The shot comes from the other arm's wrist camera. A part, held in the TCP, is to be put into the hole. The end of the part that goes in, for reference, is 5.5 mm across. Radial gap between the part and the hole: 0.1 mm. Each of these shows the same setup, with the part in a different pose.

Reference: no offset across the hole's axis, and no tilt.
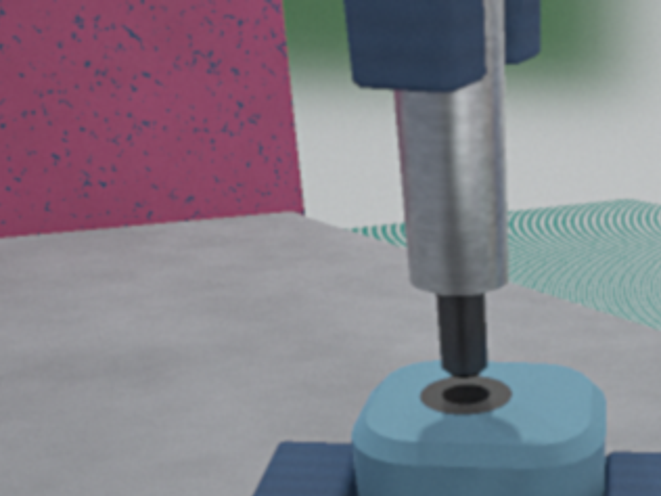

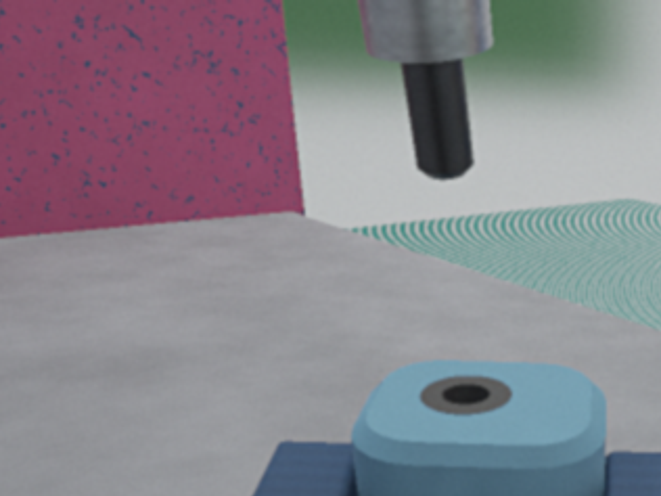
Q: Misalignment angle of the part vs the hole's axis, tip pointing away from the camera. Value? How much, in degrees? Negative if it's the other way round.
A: 8

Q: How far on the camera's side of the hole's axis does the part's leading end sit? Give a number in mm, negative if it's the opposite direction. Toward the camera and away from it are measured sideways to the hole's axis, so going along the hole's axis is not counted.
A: 7

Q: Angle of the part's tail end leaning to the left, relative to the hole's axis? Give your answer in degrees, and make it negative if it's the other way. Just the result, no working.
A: 4

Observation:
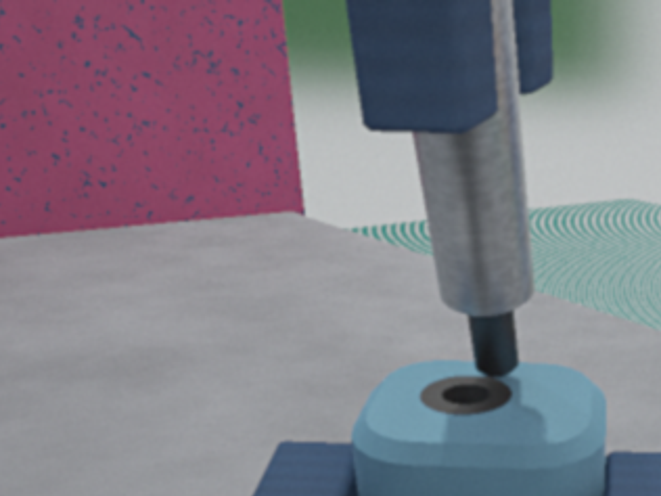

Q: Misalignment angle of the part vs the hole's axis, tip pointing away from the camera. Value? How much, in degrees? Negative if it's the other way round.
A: 12

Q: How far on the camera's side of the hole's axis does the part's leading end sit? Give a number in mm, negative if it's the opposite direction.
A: -5

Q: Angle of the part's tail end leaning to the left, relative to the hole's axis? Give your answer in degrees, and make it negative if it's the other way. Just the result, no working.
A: 5

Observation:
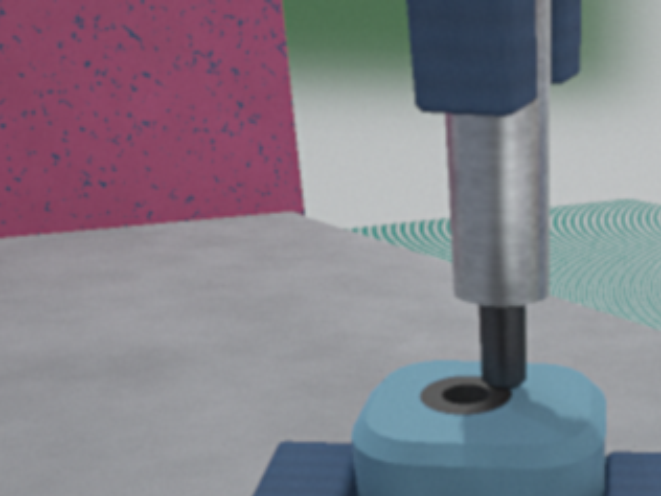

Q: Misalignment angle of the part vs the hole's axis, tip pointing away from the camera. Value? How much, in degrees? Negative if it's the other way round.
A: -4

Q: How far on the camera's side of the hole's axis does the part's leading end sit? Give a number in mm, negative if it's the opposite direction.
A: -1

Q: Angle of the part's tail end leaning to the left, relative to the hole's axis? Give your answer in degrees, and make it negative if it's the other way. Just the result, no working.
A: 0

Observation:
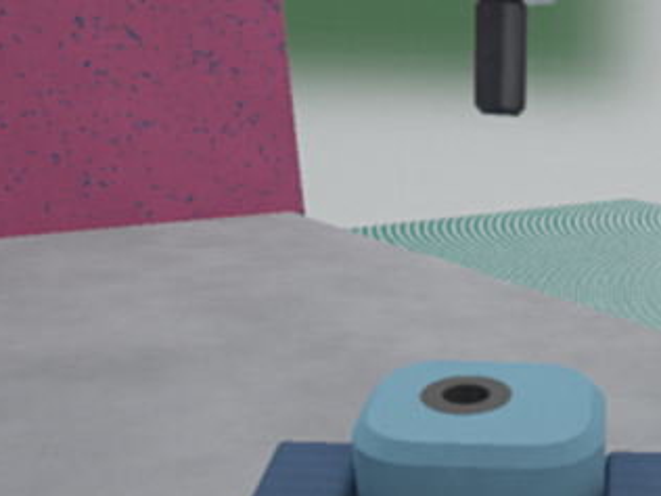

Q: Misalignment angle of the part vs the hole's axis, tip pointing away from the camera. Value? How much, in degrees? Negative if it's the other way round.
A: -9

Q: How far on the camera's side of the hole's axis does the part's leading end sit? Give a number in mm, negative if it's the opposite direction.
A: -5

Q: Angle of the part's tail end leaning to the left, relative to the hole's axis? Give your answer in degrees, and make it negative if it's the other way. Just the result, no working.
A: -3

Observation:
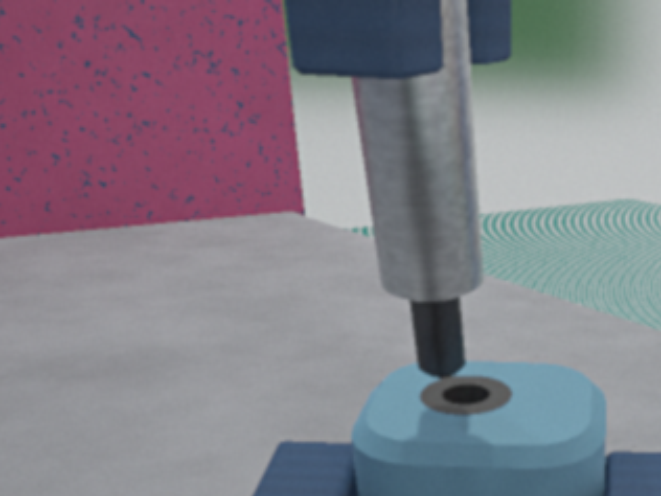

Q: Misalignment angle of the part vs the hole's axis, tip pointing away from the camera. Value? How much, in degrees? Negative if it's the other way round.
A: 6

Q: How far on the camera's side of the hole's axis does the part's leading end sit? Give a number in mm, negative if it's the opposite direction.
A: 1

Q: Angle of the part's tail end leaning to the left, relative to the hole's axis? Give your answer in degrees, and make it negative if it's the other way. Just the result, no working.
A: 2

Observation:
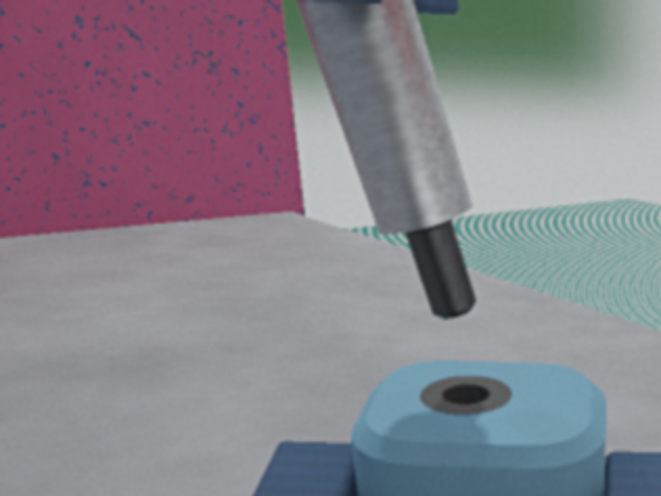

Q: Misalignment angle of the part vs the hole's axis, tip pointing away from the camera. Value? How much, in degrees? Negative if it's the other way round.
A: -5

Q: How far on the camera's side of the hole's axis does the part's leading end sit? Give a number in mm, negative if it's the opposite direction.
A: -4

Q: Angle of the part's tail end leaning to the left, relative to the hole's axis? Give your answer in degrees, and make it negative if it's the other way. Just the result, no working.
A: 14

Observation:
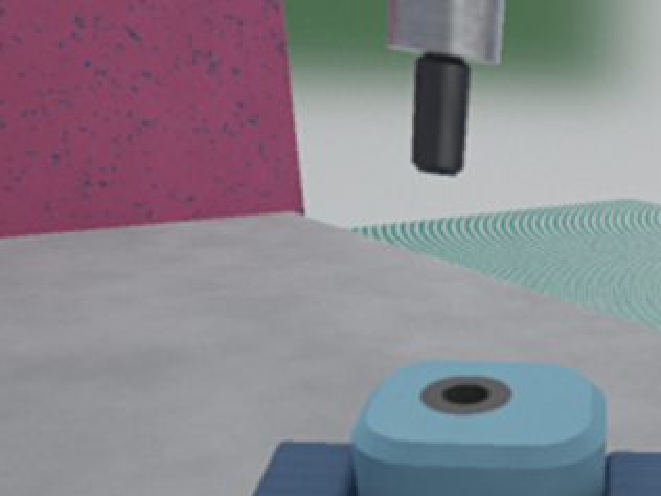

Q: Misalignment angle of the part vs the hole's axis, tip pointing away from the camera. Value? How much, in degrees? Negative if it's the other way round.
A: -8

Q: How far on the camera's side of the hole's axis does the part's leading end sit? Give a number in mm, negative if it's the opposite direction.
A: -1

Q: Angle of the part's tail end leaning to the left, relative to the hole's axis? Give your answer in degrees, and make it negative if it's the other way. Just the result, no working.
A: -7
